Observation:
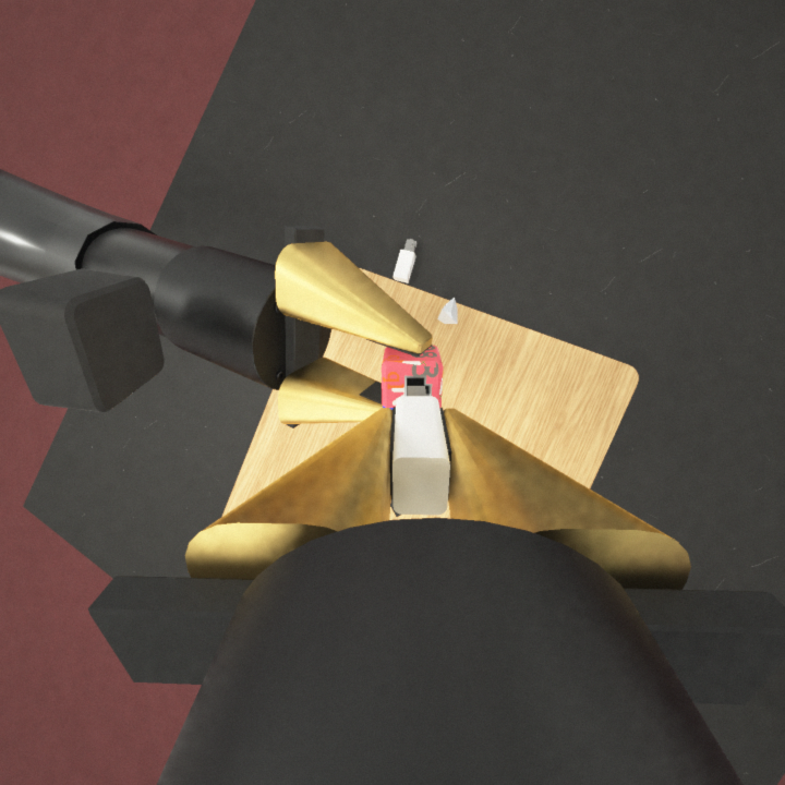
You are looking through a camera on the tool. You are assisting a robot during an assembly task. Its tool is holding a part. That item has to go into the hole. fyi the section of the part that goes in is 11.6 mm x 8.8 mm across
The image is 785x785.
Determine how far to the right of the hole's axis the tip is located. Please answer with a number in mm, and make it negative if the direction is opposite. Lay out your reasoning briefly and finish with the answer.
Tip at (415, 399), hole at (415, 391)
Gap along the axis ≈ 7.1 mm
Pushed straight in, it lands at (415, 391)
Its miss has a component of 0.0 px to the right
Scale that way ≈ 2.54 px/mm
Offset = 0.0 / 2.54 = 0.0 mm
Answer: 0.0

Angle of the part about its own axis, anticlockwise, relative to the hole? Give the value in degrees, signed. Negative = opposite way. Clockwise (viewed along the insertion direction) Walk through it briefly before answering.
Across its tip, its midline runs from (404, 399) to (427, 399)
Matched to the hole, that would run from (404, 399) to (427, 399)
So it's rolled about 0°
Answer: 0

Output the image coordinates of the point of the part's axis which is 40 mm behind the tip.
(419, 466)

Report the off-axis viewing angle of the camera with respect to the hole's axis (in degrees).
25°

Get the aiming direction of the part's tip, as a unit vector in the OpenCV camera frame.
[0.04, -0.43, 0.90]

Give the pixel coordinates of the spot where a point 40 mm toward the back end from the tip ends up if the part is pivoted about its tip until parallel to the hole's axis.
(419, 466)
